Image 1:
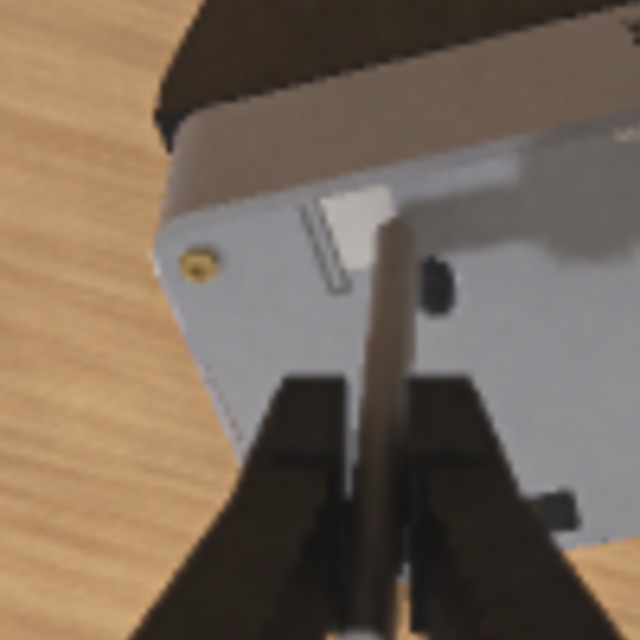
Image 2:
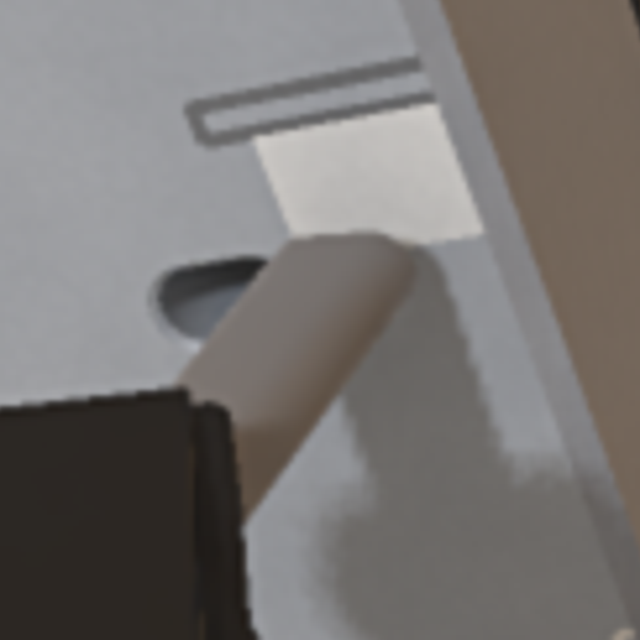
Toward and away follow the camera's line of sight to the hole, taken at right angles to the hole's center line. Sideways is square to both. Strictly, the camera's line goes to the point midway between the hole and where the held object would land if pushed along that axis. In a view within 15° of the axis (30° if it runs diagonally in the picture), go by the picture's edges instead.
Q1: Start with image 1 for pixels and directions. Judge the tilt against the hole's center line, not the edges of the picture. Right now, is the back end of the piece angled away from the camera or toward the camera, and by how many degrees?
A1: Away from the camera, 4.3 degrees

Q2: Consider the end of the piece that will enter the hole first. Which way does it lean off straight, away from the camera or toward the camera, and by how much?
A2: Toward the camera, 4.3°

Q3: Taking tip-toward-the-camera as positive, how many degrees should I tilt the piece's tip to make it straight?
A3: -4.3 degrees

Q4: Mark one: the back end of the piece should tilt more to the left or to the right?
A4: right

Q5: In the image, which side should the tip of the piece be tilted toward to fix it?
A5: Left

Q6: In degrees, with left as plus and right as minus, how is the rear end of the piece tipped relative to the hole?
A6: +3.6°

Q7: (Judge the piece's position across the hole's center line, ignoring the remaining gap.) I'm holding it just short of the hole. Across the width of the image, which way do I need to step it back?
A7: To the right.

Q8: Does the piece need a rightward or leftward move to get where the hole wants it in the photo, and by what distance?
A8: Rightward, 4 mm

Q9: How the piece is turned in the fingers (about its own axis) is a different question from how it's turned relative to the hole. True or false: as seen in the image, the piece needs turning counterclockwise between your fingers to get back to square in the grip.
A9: False

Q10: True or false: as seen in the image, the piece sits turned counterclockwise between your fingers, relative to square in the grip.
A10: True

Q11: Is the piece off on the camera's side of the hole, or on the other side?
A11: the camera's side

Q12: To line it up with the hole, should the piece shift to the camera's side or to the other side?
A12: the other side

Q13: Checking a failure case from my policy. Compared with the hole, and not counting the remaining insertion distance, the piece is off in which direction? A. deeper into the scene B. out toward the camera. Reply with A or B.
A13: B

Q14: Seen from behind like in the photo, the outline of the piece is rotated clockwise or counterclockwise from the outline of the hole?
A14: clockwise

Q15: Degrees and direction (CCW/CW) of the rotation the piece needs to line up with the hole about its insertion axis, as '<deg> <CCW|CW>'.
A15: 3.9 CCW

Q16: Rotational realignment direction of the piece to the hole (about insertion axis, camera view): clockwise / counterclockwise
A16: counterclockwise
